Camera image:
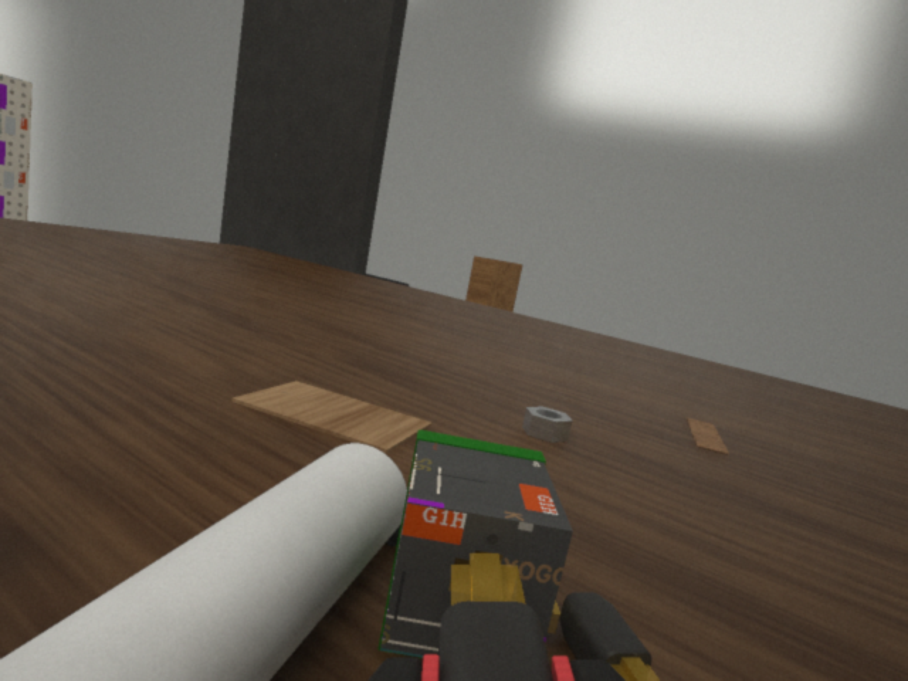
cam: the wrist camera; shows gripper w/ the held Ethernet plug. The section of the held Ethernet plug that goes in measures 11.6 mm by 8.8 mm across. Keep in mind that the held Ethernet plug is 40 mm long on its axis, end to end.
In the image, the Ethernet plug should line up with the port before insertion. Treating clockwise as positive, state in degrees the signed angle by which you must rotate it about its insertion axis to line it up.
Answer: +11°
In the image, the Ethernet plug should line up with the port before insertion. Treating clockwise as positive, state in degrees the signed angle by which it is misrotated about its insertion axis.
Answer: -11°
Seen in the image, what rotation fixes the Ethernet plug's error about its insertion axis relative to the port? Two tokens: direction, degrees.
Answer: clockwise 11
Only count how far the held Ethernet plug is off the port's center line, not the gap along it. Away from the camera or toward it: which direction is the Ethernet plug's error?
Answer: Toward the camera.
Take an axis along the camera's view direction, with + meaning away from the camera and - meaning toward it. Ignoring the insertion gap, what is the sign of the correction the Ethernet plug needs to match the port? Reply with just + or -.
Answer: +
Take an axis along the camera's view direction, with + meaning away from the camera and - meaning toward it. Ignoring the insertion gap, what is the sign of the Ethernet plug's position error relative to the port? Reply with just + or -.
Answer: -
